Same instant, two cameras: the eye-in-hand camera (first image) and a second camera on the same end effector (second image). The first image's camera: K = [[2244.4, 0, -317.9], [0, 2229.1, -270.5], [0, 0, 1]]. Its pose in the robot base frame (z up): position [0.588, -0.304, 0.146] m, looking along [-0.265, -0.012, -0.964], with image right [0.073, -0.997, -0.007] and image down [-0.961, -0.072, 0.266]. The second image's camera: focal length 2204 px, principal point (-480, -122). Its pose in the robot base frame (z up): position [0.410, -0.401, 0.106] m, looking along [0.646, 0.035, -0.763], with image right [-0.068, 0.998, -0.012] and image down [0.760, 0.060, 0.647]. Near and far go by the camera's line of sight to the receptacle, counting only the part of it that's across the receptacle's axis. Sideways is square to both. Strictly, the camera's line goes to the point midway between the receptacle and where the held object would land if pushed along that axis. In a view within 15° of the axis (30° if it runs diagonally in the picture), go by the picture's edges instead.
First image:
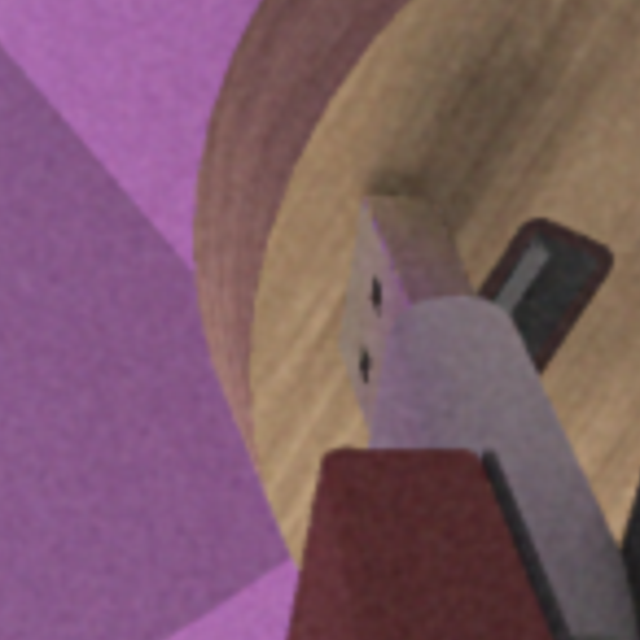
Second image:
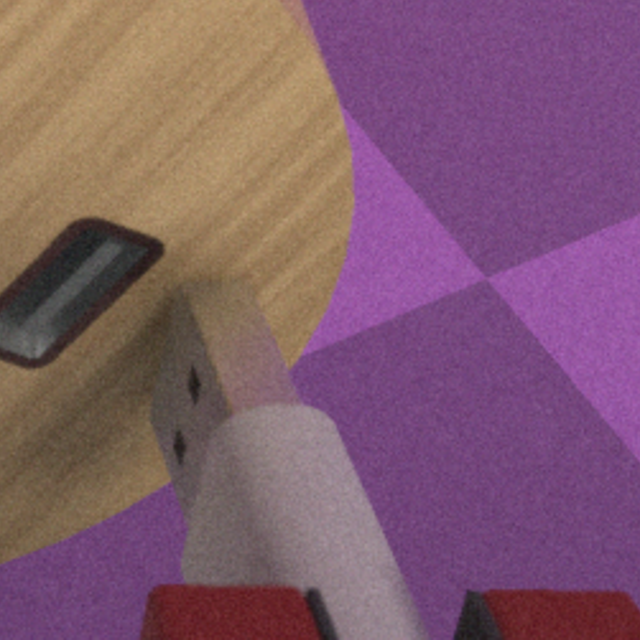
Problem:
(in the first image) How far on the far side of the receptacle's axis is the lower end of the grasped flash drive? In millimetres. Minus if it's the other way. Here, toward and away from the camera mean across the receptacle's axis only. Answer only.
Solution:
-8

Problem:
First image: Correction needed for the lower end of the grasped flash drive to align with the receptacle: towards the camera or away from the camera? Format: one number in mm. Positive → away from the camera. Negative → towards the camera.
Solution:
8

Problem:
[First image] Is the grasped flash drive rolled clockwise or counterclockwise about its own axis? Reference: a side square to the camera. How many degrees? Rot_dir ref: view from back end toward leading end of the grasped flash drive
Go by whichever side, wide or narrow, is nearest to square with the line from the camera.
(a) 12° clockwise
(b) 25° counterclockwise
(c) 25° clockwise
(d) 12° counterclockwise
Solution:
c

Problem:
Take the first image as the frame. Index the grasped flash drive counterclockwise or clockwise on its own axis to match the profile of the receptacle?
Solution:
clockwise

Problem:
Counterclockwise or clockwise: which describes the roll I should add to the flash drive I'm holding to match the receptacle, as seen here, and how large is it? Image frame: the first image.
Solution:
Clockwise, 25°.

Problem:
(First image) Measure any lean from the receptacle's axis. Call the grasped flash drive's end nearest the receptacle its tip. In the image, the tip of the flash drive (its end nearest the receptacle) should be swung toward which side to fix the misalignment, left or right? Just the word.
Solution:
left

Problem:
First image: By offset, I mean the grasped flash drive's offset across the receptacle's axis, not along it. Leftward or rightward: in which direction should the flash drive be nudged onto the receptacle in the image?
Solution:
Rightward

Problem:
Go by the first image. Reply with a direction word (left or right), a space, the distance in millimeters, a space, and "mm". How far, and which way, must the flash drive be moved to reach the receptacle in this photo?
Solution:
right 5 mm

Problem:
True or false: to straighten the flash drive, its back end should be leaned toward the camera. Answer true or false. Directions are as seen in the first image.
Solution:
true

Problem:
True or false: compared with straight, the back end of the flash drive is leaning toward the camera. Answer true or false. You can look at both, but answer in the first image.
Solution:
false
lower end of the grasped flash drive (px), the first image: (384, 272)
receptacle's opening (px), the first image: (517, 321)
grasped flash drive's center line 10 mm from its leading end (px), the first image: (427, 377)
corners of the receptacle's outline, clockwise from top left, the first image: (536, 230), (599, 259), (498, 410), (436, 382)
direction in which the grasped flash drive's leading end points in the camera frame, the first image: [0.04, -0.40, 0.92]
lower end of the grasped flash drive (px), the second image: (197, 349)
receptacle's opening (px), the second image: (60, 295)
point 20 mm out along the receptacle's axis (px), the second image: (123, 579)
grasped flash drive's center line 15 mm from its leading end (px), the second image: (270, 534)
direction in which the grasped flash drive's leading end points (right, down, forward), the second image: [-0.02, -0.53, 0.85]
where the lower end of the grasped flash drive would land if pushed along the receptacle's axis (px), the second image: (194, 336)
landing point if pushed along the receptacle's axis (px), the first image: (379, 264)

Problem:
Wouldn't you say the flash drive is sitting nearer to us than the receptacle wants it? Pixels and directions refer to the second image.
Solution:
No

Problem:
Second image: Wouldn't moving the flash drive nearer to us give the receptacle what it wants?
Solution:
Yes
